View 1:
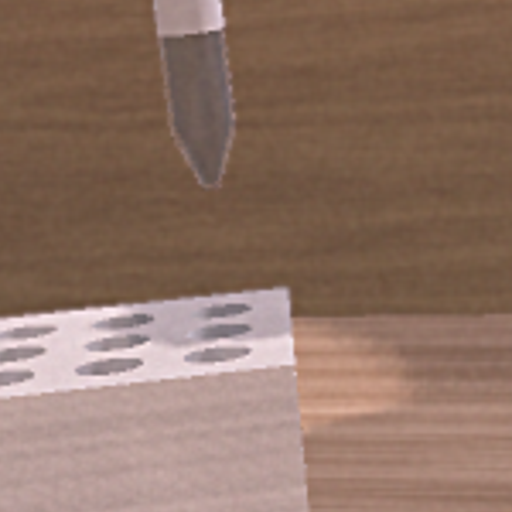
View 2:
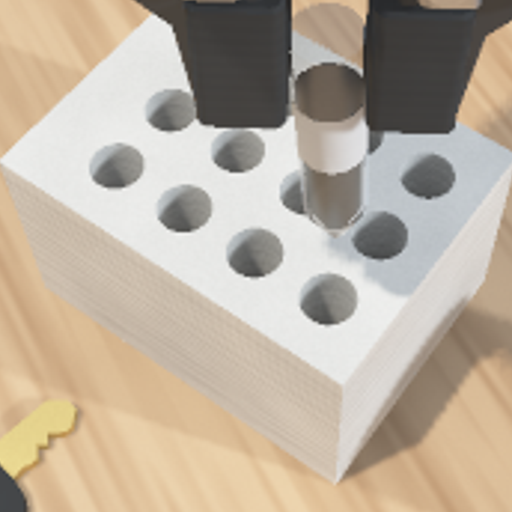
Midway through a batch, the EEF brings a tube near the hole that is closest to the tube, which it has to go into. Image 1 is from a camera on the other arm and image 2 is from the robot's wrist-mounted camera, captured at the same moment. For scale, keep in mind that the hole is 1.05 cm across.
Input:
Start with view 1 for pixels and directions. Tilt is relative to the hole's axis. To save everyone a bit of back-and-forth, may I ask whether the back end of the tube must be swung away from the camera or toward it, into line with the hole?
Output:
Away
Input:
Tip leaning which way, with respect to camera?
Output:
Away from the camera.
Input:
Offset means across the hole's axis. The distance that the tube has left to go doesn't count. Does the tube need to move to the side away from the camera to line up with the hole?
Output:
Yes
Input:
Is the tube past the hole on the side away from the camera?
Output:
No
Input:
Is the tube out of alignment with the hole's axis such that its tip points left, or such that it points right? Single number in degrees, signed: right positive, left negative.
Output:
2
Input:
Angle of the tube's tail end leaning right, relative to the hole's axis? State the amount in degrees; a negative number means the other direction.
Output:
-2
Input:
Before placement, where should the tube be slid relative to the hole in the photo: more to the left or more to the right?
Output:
It should be slid more to the left.
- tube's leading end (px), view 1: (211, 188)
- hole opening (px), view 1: (217, 354)
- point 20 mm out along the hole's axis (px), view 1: (204, 222)
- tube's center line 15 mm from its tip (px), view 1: (198, 89)
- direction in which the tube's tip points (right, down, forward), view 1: [0.12, 0.99, 0.08]
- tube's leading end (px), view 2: (336, 231)
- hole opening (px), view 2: (328, 298)
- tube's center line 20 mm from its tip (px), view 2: (332, 159)
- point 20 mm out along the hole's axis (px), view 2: (331, 239)
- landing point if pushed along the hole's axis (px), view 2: (332, 306)
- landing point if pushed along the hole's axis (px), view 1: (226, 354)
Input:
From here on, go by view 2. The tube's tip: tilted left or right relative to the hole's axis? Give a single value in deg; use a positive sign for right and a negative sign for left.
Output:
3
